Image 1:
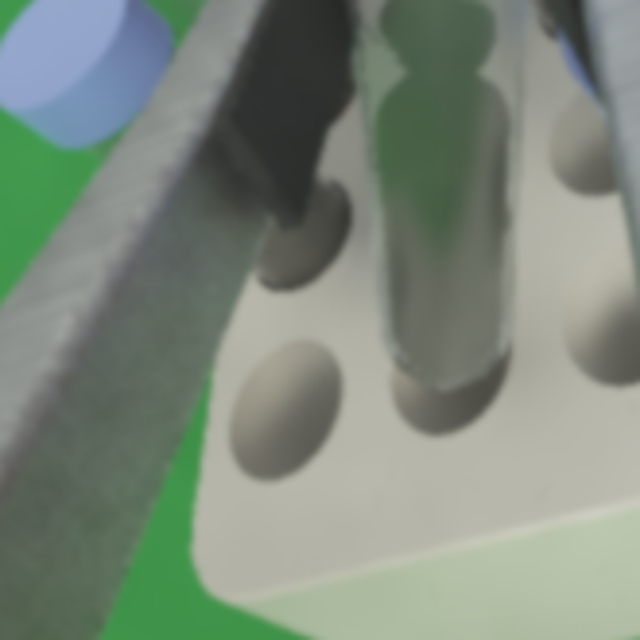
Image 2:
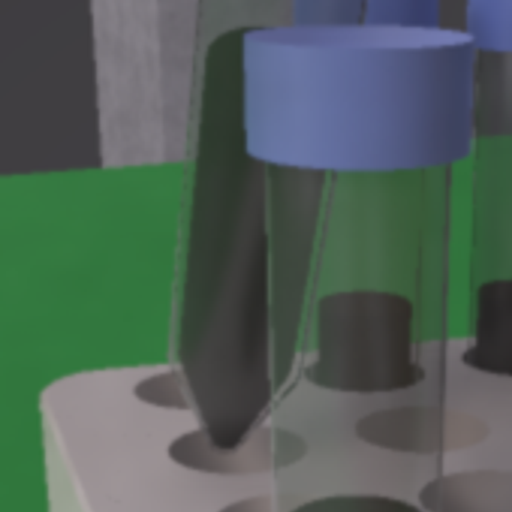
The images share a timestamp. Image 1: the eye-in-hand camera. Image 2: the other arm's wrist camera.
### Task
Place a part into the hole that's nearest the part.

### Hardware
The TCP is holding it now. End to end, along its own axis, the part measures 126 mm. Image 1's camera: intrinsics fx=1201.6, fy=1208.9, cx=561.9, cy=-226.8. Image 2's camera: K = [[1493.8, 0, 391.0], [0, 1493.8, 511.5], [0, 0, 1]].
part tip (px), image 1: (448,372)
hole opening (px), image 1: (450,361)
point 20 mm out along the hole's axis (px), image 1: (390,314)
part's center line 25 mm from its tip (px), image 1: (447,297)
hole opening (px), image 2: (238,448)
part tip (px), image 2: (224,442)
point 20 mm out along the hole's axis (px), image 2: (234,328)
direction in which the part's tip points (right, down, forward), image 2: [-0.17, 0.65, 0.74]
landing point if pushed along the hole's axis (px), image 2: (224,450)
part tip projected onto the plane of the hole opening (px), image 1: (452,375)
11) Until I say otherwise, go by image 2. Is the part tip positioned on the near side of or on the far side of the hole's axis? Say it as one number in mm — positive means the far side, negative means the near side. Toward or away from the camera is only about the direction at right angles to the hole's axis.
-0.9
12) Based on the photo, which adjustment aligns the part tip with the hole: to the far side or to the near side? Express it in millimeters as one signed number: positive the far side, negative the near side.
0.9
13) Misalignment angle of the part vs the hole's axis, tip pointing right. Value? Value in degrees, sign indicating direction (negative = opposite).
-7
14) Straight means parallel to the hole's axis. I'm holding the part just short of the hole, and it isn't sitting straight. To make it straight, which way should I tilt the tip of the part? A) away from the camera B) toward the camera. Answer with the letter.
B
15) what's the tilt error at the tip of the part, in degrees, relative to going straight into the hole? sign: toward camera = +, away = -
-26°
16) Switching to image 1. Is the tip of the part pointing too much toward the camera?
No
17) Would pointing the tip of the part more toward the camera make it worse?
No
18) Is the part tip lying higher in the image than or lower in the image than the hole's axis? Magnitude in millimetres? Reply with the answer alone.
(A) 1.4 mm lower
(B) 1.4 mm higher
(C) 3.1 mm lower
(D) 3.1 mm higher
A
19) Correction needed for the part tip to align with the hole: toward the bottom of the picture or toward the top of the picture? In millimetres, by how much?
1.4 mm up
